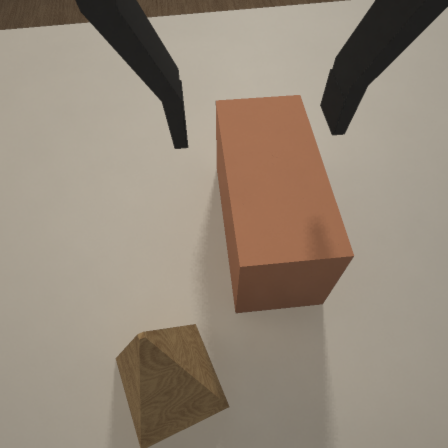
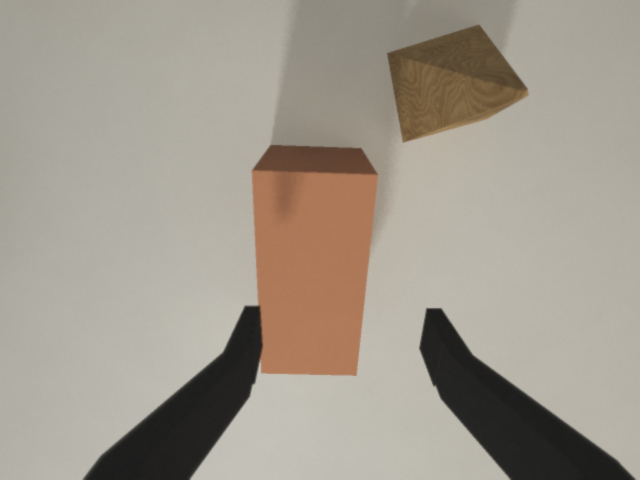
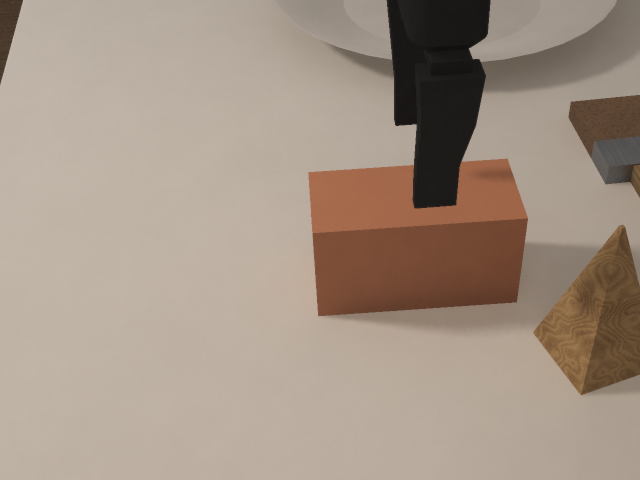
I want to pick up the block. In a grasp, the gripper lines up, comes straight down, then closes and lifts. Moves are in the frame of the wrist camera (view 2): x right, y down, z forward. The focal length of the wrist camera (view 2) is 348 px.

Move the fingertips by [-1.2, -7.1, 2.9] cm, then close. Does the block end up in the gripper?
Yes.

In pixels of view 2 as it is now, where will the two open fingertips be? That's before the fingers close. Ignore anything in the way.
[246, 150] and [376, 152]

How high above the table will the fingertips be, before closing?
3.0 cm
